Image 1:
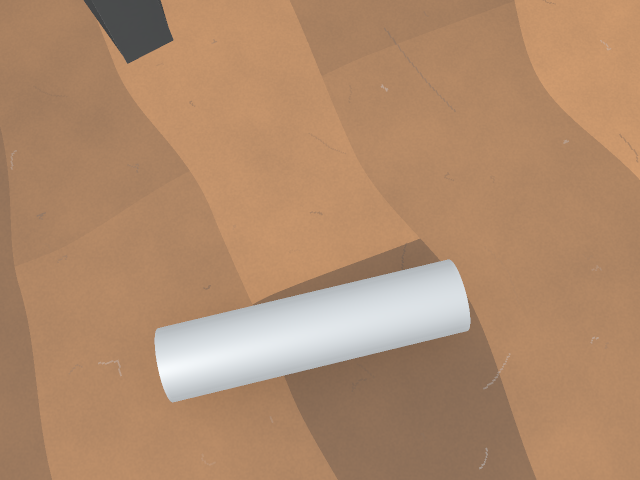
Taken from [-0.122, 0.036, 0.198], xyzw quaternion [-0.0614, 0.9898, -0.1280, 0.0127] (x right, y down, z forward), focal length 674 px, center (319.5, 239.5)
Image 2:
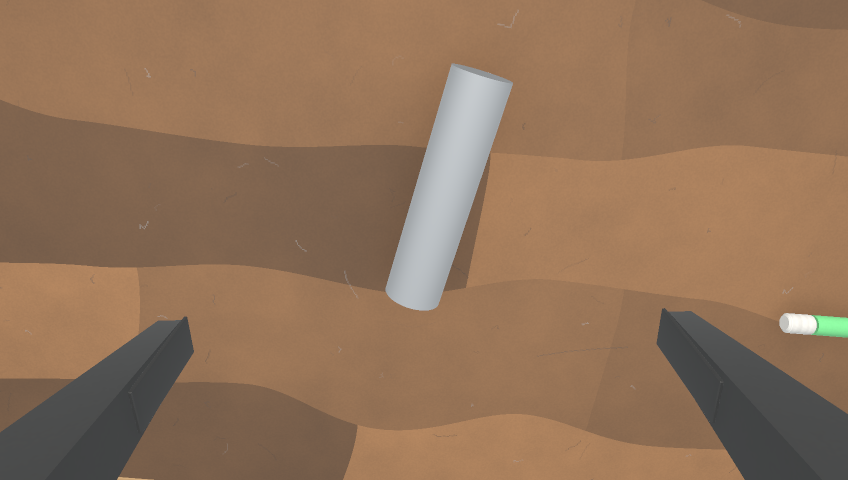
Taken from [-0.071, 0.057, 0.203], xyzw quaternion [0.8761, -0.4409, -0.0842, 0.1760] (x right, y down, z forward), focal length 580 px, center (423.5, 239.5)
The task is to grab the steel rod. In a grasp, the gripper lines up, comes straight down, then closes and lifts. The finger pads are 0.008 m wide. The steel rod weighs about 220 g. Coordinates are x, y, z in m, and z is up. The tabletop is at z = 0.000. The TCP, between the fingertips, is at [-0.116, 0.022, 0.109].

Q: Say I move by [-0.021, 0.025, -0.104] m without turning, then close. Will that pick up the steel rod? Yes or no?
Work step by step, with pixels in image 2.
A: Open fingertips: [206, 181] and [454, 177]
Their height above the table: 0.004 m
Way in: a finger hits the steel rod at [457, 180].
Answer: No
